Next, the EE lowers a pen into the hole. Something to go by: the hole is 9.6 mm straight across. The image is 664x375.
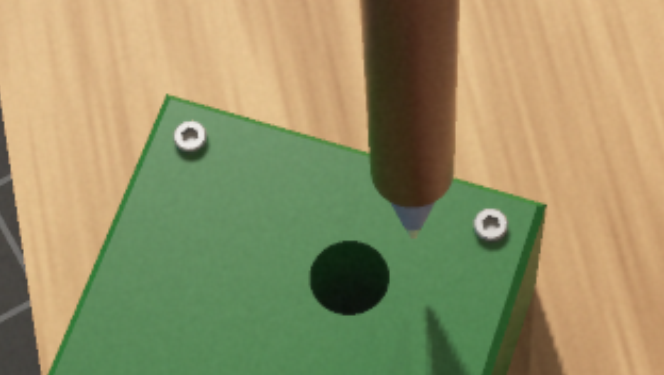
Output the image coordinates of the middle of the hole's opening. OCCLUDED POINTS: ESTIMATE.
(349, 277)
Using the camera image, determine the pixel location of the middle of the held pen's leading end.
(413, 235)
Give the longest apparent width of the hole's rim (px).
80
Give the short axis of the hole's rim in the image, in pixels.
74
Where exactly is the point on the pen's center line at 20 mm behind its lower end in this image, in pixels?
(412, 160)
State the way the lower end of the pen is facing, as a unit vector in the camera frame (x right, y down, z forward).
[0.03, 0.41, 0.91]
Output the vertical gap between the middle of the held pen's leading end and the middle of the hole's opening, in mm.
6.8
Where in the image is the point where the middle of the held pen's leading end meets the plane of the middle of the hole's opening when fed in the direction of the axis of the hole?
(413, 257)
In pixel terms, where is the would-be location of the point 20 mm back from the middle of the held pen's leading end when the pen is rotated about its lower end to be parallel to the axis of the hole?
(412, 160)
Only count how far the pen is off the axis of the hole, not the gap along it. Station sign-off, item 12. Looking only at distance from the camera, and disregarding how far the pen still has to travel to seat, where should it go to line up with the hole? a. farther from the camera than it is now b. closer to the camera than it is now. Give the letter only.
b
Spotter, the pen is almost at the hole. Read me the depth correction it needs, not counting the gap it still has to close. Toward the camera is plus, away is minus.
+2.1 mm
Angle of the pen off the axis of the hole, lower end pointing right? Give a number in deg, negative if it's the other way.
0
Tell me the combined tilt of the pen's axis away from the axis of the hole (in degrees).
0
